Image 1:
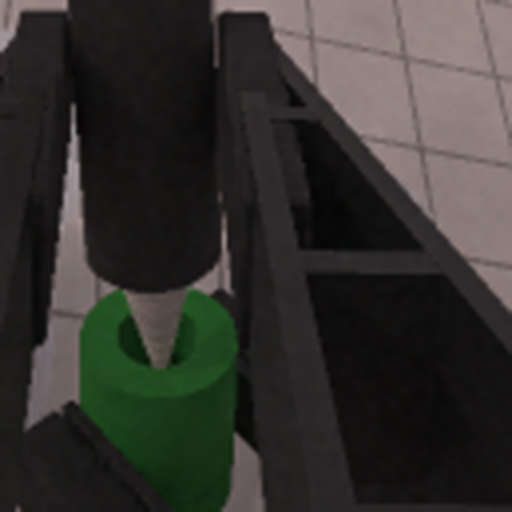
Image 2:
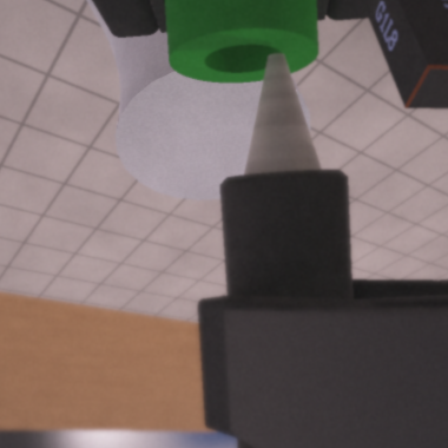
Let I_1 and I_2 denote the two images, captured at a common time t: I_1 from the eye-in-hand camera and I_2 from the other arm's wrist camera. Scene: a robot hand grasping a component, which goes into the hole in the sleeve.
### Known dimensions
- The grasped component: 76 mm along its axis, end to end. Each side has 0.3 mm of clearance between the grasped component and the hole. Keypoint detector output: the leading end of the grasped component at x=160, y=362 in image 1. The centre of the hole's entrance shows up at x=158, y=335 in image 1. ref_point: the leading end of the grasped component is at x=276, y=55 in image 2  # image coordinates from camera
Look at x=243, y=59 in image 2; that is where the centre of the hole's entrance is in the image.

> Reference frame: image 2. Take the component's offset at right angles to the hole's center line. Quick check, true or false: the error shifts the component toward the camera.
True
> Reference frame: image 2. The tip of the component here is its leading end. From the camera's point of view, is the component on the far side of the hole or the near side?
The near side
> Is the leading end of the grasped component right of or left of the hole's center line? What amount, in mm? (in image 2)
5 mm right
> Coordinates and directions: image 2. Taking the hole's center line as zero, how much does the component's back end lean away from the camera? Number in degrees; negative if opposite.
5
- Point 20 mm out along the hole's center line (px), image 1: x=160, y=213
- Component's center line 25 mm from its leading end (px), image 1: x=151, y=196
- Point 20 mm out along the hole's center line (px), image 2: x=251, y=192
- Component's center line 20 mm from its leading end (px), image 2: x=284, y=198
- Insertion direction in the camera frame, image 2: [-0.06, -1.00, -0.03]
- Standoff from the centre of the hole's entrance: 2 mm
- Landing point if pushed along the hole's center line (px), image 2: x=275, y=44
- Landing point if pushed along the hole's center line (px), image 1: x=160, y=372
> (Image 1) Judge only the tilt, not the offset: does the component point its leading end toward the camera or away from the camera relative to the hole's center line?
Toward
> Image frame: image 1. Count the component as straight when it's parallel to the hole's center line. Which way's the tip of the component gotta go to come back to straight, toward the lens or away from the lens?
Away
